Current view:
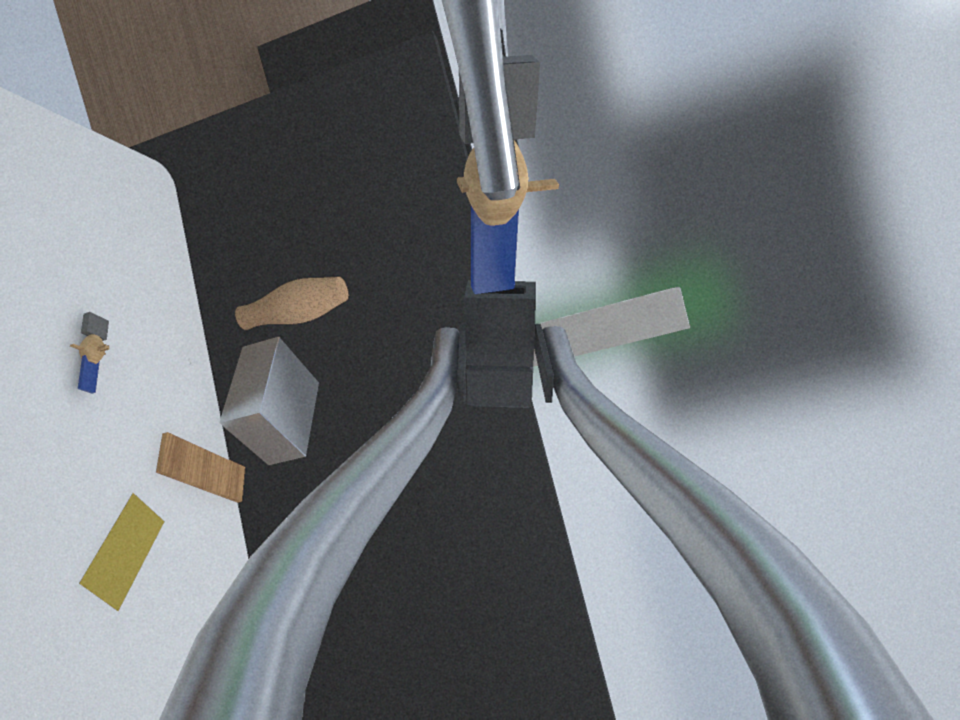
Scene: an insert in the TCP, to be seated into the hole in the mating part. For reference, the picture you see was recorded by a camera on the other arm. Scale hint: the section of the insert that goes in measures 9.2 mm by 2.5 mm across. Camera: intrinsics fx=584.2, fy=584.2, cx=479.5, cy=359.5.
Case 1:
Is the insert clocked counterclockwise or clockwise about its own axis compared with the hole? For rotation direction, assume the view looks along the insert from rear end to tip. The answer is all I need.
Counterclockwise

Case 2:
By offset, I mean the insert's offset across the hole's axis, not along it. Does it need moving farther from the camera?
Yes.

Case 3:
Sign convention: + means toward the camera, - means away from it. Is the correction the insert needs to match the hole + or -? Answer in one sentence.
The correction is -.

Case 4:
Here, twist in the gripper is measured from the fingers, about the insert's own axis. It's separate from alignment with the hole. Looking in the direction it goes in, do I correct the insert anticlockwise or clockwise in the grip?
clockwise

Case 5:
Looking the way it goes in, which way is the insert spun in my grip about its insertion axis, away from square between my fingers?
Counterclockwise

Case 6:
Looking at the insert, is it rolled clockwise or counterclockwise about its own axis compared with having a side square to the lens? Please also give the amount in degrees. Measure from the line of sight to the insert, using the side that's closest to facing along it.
16° counterclockwise

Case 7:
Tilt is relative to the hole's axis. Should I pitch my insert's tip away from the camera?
No.

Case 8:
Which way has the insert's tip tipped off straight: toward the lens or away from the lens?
Away from the lens, by 10°.

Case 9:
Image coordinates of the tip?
[492, 288]

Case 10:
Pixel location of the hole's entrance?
[500, 289]

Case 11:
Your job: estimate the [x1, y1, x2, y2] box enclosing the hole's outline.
[477, 285, 524, 293]

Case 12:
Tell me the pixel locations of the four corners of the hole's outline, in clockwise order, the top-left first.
[478, 285], [524, 286], [524, 293], [477, 292]

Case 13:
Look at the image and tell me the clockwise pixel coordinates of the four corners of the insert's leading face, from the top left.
[472, 287], [510, 282], [513, 288], [474, 294]

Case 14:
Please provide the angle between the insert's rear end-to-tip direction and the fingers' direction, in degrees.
15

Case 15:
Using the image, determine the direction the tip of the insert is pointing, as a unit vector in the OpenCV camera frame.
[-0.01, 0.74, 0.67]

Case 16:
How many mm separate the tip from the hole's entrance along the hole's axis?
2.0 mm

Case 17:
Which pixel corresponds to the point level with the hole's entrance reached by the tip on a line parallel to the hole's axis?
[492, 296]

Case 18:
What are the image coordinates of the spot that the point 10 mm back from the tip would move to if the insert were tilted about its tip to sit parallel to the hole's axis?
[492, 244]
